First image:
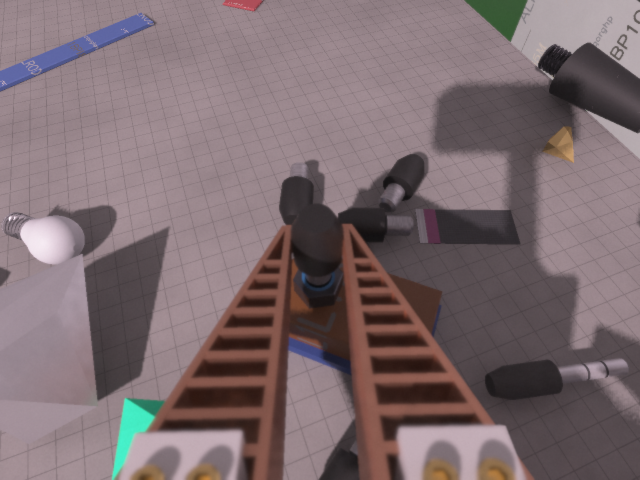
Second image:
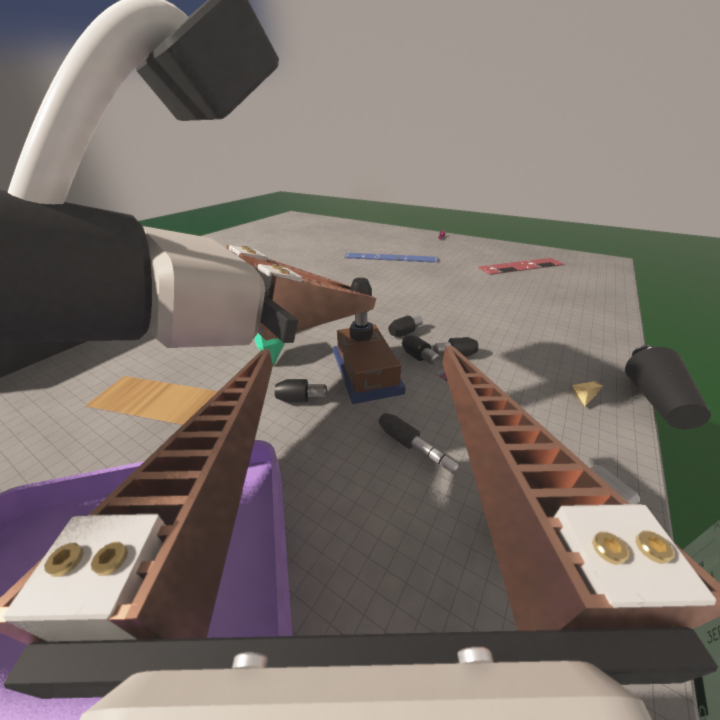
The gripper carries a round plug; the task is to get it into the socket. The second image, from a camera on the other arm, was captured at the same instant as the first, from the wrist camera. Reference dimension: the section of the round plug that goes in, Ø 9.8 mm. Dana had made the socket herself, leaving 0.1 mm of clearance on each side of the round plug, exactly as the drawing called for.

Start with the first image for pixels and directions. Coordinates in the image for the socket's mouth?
[318, 276]

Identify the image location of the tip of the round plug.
[318, 274]

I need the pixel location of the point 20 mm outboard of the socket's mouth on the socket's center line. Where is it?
[317, 247]

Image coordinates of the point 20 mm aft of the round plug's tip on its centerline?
[317, 246]

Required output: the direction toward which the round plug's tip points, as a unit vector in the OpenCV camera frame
[0.01, 0.54, 0.84]

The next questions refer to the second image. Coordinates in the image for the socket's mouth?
[361, 325]

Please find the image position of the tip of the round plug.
[361, 323]

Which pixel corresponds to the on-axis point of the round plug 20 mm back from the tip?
[360, 300]

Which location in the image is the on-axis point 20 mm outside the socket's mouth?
[361, 301]

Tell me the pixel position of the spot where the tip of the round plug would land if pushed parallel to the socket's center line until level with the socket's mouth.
[361, 325]

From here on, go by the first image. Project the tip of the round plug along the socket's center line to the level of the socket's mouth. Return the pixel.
[318, 276]
